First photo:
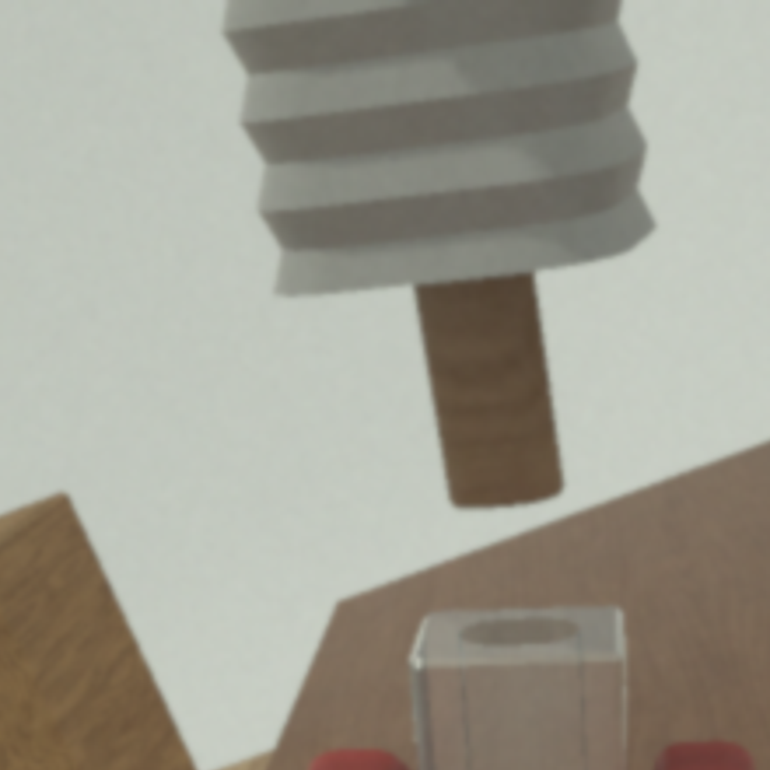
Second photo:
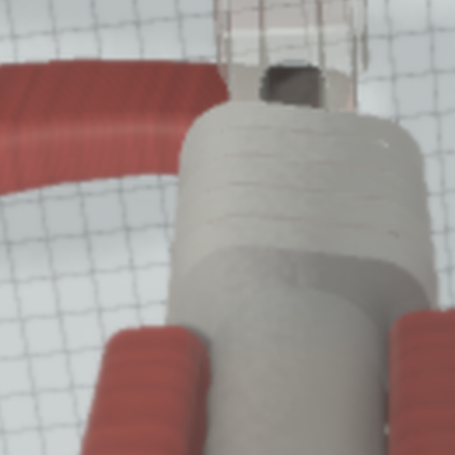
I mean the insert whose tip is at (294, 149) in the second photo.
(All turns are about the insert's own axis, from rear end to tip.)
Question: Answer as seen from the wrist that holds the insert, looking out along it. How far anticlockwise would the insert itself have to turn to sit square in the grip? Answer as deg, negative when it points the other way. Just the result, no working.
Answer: +12
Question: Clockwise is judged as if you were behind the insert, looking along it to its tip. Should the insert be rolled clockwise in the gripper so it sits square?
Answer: no
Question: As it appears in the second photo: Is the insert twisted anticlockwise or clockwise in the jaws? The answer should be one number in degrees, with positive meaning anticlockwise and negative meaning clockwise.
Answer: -12
